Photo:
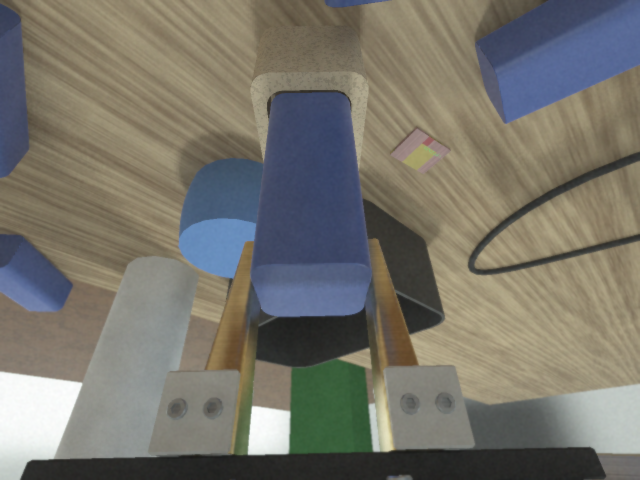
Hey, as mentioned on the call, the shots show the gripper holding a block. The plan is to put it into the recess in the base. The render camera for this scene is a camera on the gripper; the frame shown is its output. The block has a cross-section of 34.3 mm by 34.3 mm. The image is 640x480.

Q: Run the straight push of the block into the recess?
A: Yes. It's lined up and straight, so guide it straight in.
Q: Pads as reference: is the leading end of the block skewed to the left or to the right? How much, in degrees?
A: 0 degrees
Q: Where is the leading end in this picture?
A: (311, 128)
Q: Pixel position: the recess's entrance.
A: (309, 128)
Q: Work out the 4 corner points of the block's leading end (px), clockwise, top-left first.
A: (268, 92), (351, 91), (346, 157), (277, 158)
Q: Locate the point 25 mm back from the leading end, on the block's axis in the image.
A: (311, 164)
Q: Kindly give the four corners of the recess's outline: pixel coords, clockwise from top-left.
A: (264, 90), (353, 89), (347, 159), (274, 160)
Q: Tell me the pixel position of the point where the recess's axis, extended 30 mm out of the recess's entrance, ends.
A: (310, 173)
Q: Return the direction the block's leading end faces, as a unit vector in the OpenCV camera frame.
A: [-0.02, -0.81, 0.59]
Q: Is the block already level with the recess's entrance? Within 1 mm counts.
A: Yes
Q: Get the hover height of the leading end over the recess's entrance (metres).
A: 0.0002 m
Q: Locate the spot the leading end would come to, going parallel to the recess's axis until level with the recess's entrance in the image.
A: (311, 127)
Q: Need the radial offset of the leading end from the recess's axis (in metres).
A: 0.0007 m
